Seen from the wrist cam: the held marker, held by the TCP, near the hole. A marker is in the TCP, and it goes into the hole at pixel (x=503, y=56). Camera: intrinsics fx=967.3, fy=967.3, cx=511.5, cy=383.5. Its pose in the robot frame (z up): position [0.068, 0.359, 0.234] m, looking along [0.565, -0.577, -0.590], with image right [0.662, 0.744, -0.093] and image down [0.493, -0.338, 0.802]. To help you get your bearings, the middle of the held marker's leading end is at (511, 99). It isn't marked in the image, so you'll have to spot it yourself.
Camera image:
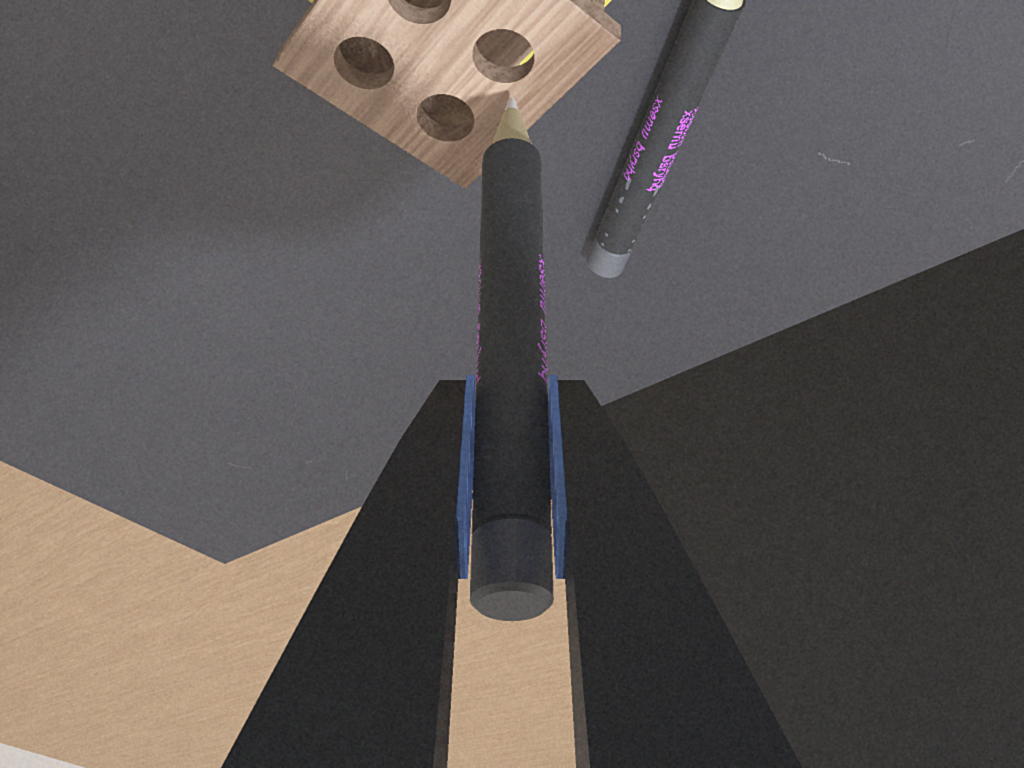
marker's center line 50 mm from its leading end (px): (511, 255)
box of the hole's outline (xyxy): [472, 28, 534, 83]
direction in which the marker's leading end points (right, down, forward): [0.00, -0.79, 0.61]
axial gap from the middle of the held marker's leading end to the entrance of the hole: 5 mm
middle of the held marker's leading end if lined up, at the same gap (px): (501, 70)
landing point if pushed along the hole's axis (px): (513, 86)
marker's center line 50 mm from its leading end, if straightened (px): (488, 257)
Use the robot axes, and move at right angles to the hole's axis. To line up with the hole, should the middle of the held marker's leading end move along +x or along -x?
-x
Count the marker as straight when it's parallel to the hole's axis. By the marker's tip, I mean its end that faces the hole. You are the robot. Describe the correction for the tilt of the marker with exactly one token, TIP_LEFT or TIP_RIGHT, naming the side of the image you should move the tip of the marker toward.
TIP_RIGHT
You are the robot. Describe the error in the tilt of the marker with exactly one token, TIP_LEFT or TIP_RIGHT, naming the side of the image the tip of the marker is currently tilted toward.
TIP_LEFT
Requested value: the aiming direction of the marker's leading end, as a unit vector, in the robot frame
[-0.05, -0.08, -1.00]
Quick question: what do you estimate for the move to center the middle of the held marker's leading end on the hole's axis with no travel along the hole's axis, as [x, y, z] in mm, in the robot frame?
[-7.4, 3.4, 0.0]
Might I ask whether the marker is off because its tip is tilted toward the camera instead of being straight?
No
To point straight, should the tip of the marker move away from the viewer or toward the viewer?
toward
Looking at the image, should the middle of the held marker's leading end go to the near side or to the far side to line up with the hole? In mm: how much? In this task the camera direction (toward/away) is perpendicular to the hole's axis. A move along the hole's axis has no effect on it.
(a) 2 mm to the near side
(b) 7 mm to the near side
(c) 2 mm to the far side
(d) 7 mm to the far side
b
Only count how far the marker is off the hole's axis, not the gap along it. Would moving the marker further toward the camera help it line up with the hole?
Yes
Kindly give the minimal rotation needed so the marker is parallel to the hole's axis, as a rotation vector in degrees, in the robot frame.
[5, -3, 0]
